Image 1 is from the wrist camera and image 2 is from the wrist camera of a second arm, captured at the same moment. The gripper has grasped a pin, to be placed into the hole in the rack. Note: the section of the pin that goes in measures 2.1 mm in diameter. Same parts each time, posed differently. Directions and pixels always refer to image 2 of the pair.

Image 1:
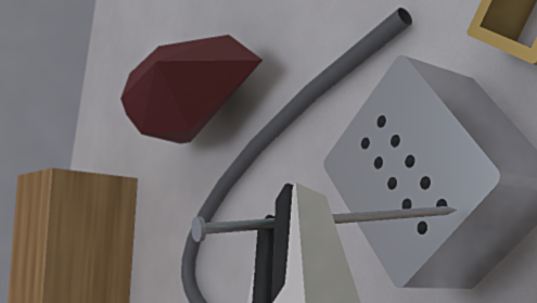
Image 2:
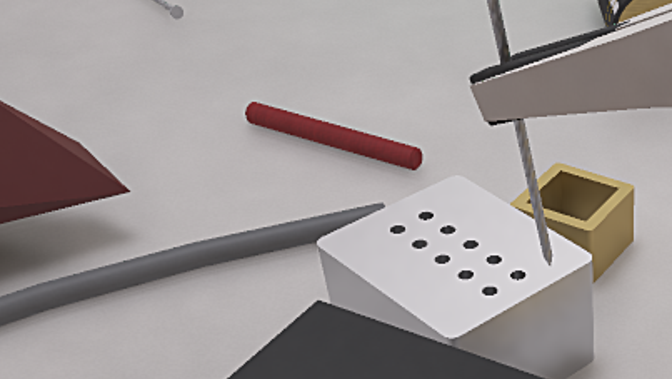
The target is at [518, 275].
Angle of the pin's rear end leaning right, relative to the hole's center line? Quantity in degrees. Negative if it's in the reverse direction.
-7
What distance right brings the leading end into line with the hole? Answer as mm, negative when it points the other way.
-7.2
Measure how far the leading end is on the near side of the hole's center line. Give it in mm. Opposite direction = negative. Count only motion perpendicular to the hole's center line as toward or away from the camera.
1.9
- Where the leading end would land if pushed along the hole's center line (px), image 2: [550, 278]

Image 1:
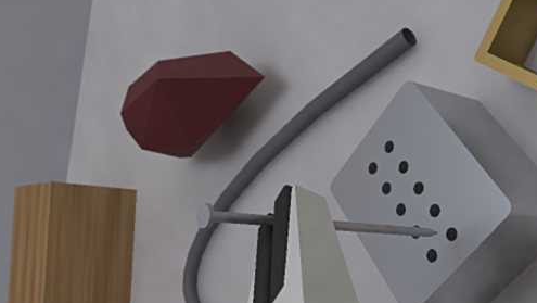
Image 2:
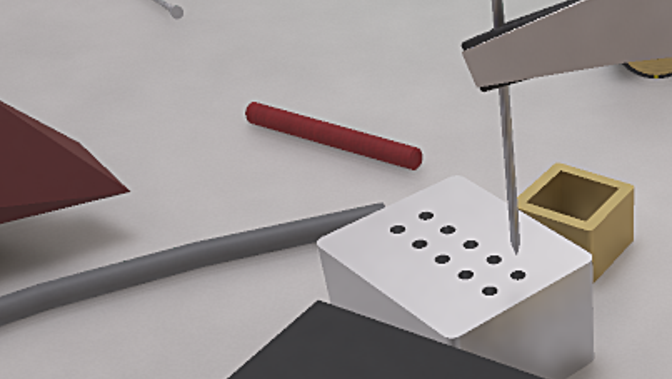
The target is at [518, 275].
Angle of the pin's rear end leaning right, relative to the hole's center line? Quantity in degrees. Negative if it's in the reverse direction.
0
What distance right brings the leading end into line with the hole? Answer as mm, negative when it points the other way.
0.0
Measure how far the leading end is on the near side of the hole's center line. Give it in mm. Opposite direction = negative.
0.0
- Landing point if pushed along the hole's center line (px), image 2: [518, 275]

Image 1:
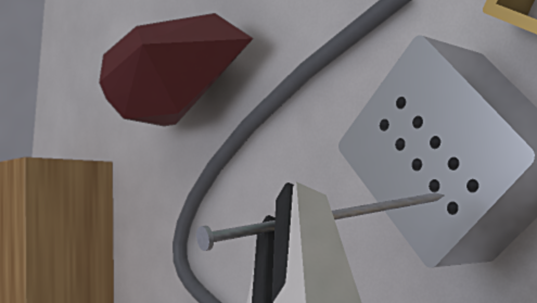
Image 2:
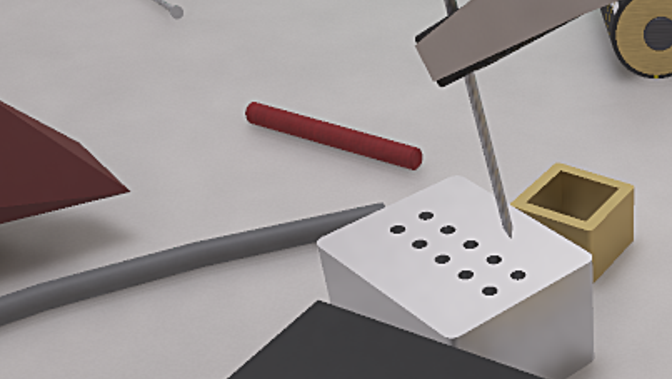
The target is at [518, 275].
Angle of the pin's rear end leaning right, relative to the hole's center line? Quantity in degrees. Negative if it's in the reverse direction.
-7
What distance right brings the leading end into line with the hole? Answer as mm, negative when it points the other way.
1.0
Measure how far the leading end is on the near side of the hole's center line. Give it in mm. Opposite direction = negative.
2.5
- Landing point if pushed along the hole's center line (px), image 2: [514, 282]

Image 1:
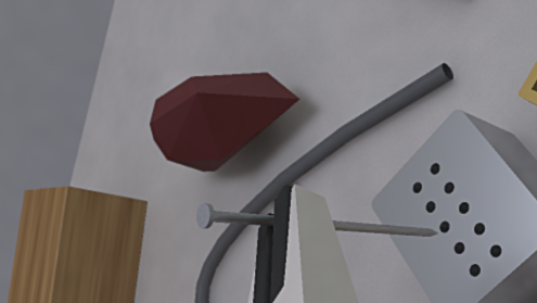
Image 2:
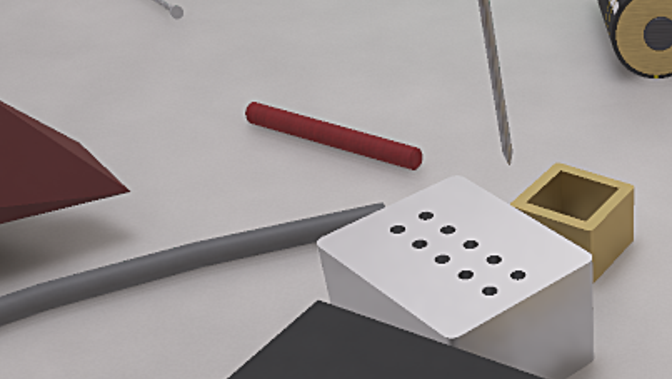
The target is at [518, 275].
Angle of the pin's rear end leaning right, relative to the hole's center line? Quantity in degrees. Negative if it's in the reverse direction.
-4
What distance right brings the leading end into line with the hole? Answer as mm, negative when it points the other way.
0.0
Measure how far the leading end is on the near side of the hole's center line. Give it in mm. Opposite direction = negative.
-1.3
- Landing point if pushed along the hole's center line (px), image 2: [517, 271]
